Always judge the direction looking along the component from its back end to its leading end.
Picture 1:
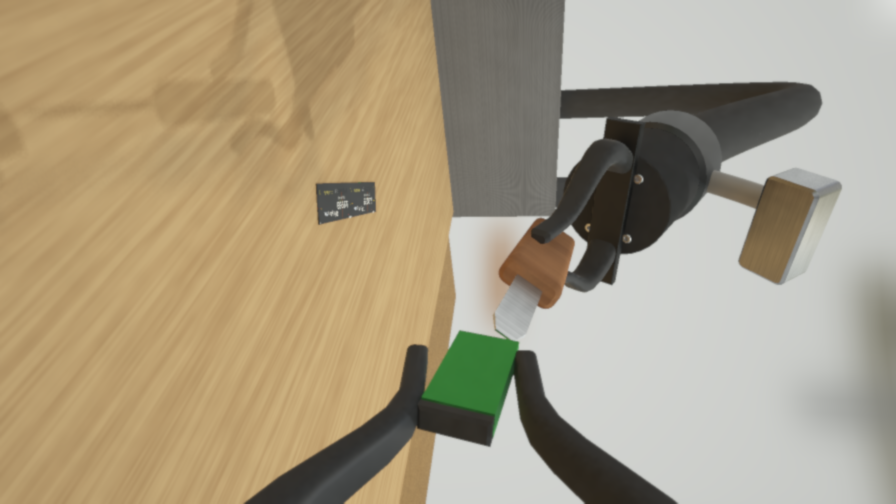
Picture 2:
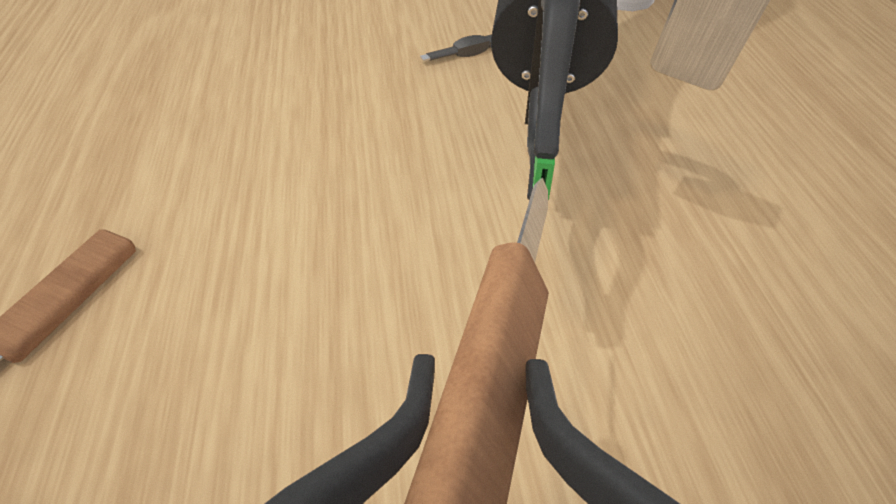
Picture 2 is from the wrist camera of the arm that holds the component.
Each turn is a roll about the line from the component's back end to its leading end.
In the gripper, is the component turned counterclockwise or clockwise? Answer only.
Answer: counterclockwise

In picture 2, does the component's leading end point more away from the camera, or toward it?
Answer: away

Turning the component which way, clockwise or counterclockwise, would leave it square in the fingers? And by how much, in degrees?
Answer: 28 deg clockwise
